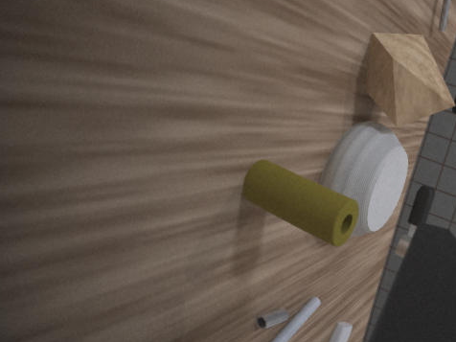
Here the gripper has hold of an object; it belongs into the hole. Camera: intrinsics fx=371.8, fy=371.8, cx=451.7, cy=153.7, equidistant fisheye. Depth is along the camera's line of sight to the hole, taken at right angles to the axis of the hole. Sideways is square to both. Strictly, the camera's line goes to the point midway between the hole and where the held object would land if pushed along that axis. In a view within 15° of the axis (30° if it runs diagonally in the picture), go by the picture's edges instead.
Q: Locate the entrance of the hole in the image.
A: (346, 224)
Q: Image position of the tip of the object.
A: (400, 244)
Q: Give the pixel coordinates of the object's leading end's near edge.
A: (398, 243)
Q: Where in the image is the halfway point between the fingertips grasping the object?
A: (426, 247)
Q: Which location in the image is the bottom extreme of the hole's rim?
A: (342, 234)
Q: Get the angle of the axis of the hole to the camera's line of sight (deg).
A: 68
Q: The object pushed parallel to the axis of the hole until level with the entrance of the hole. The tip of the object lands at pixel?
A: (347, 221)
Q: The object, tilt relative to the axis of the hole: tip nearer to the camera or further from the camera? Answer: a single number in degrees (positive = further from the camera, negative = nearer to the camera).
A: -1
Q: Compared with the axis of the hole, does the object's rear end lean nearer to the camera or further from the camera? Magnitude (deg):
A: 1° further
